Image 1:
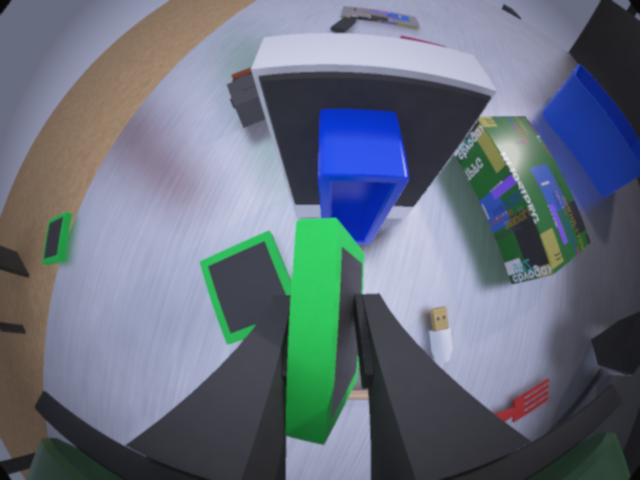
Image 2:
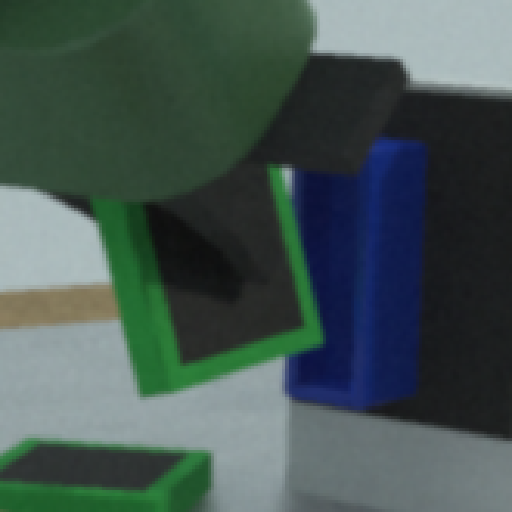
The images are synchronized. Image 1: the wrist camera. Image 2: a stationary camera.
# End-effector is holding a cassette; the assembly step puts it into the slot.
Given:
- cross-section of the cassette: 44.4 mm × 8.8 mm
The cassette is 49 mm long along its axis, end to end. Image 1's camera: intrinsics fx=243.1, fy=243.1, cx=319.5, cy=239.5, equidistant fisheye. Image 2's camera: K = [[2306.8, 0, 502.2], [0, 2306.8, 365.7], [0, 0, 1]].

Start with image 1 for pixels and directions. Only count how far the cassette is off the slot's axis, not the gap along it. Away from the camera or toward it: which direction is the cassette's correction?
Away from the camera.

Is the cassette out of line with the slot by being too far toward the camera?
Yes

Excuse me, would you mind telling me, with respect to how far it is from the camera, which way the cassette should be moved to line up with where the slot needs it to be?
Farther from the camera

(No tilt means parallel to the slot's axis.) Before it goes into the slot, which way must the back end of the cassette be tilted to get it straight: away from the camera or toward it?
The back end must be tilted 5° toward the camera.

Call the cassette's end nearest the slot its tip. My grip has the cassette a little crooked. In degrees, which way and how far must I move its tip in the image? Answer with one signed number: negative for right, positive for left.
3°

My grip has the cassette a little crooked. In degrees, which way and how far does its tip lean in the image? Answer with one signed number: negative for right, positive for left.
-3°

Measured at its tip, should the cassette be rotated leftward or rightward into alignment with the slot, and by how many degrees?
Leftward, 3°

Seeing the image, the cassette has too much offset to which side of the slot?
The left
